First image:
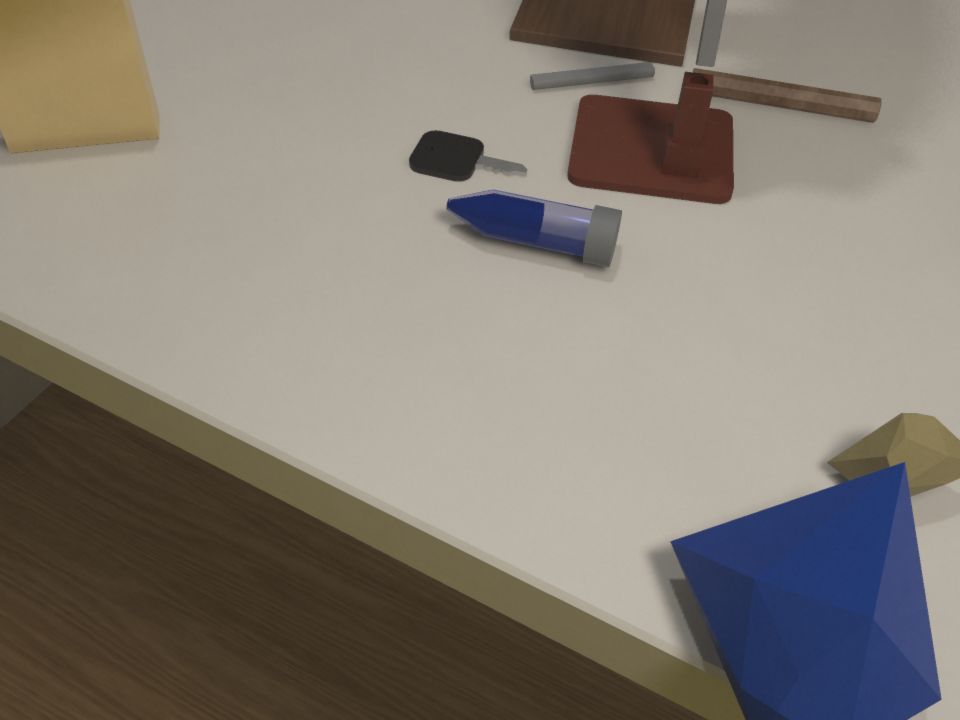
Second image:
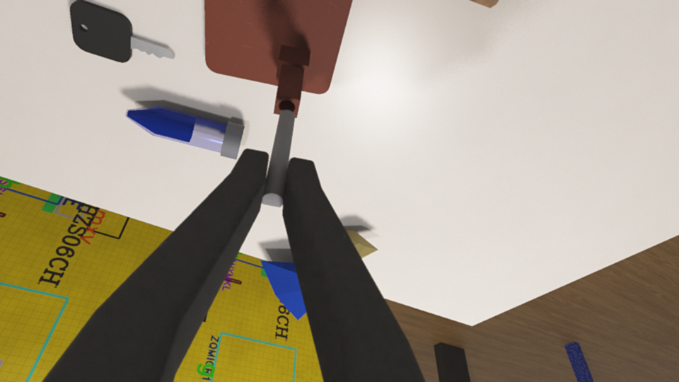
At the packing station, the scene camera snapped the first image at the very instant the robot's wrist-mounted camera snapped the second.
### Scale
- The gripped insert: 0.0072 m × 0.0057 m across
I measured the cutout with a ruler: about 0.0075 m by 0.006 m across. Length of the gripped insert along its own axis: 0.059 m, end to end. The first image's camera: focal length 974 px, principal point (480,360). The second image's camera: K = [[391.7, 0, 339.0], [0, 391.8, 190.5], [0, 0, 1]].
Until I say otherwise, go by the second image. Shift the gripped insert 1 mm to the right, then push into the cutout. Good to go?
No. That move goes the wrong way. Swing the gripped insert's back end 9° further from the camera, pivoting on its tip. Shift the gripped insert 1 mm to the left. Then push it straight in.
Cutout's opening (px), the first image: (699,80)
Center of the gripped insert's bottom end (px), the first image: (705,64)
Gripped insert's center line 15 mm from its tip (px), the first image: (712,25)
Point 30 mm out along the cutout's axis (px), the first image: (715,8)
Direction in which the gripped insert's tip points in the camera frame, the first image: [-0.04, 0.77, 0.63]
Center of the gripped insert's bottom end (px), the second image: (287,117)
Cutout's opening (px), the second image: (286,107)
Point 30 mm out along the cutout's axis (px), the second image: (280,151)
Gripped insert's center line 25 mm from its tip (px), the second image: (281,147)
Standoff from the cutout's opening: 7 mm
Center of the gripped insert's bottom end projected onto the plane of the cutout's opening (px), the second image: (288,107)
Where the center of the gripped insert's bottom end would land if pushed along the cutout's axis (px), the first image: (701,80)
